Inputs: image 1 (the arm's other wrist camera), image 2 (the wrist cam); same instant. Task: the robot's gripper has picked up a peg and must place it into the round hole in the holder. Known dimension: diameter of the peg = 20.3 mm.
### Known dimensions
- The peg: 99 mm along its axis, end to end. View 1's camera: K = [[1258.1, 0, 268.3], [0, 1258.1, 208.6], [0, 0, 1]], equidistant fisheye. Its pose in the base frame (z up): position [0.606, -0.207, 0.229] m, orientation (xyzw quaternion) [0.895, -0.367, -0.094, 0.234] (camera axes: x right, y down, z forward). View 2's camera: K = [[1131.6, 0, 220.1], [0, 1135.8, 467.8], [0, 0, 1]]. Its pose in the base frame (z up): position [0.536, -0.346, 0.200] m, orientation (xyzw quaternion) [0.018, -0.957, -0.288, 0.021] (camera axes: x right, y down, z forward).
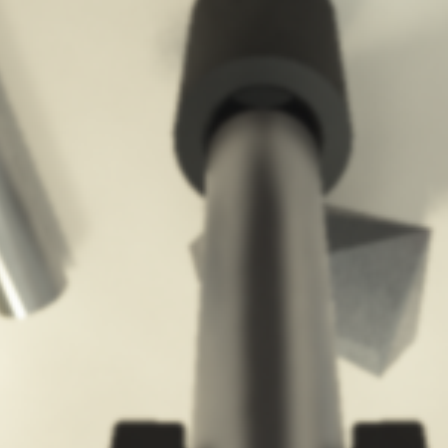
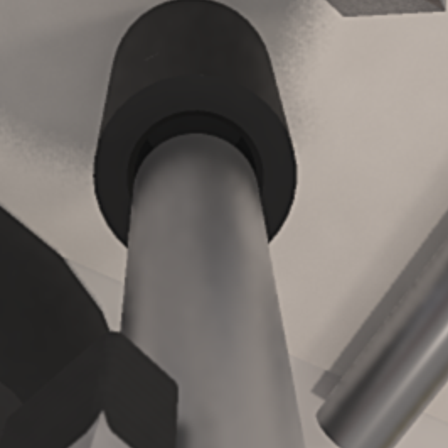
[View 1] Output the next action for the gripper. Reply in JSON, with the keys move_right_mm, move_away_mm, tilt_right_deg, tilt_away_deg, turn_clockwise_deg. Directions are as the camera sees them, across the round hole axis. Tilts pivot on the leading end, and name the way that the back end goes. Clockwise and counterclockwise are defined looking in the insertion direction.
{"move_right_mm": 0.0, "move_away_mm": 0.0, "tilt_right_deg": -1, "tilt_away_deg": -1, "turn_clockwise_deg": 0}
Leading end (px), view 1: (262, 159)
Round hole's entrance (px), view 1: (262, 140)
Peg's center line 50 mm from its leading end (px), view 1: (265, 315)
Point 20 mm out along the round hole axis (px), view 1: (262, 190)
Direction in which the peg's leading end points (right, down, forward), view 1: [-0.01, -0.50, 0.87]
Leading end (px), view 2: (195, 196)
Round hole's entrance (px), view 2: (195, 179)
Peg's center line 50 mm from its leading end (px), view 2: (201, 332)
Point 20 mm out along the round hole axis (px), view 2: (196, 224)
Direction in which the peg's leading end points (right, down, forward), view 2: [-0.03, -0.54, 0.84]
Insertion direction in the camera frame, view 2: [-0.03, -0.55, 0.83]
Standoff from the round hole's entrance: 8.0 mm
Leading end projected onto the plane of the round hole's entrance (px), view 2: (195, 179)
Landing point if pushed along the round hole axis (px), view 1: (262, 140)

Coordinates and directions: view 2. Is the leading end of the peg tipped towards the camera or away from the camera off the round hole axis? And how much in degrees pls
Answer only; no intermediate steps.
Away, 1 degree

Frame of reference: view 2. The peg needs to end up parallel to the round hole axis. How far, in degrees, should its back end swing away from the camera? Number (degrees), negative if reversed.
1
